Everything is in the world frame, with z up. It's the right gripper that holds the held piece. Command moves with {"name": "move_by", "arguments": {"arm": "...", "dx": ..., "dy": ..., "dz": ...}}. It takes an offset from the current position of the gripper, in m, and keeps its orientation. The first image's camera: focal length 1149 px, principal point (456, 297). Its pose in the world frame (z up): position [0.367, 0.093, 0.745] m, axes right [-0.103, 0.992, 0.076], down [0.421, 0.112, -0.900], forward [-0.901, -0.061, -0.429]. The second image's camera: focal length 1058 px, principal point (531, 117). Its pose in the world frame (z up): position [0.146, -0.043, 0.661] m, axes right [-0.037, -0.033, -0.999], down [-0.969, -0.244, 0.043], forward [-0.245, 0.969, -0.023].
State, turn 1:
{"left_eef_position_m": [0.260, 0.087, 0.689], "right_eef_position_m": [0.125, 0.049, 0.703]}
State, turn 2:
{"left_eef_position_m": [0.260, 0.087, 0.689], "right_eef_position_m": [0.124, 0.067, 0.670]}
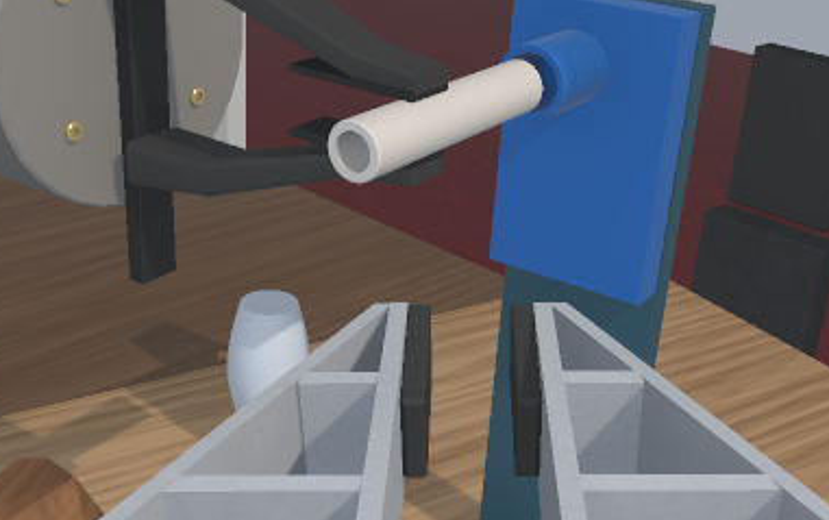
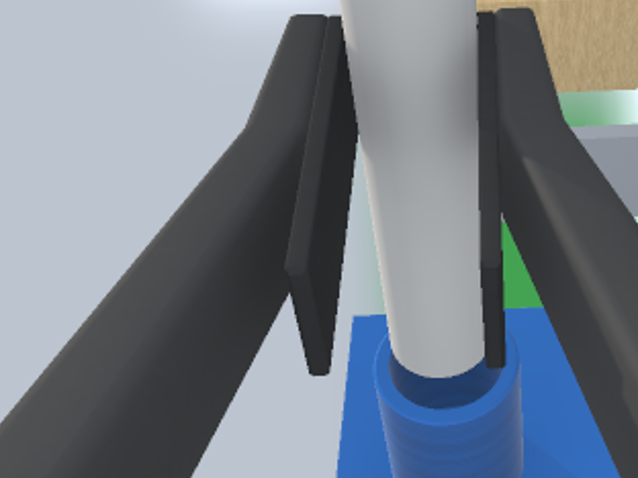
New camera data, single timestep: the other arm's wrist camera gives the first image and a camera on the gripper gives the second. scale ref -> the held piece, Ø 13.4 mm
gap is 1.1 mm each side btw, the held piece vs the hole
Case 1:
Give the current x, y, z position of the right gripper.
[0.124, 0.067, 0.670]
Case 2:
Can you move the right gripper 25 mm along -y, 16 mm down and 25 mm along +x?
{"name": "move_by", "arguments": {"arm": "right", "dx": 0.025, "dy": -0.025, "dz": -0.016}}
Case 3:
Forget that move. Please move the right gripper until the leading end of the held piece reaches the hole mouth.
{"name": "move_by", "arguments": {"arm": "right", "dx": -0.005, "dy": 0.003, "dz": 0.000}}
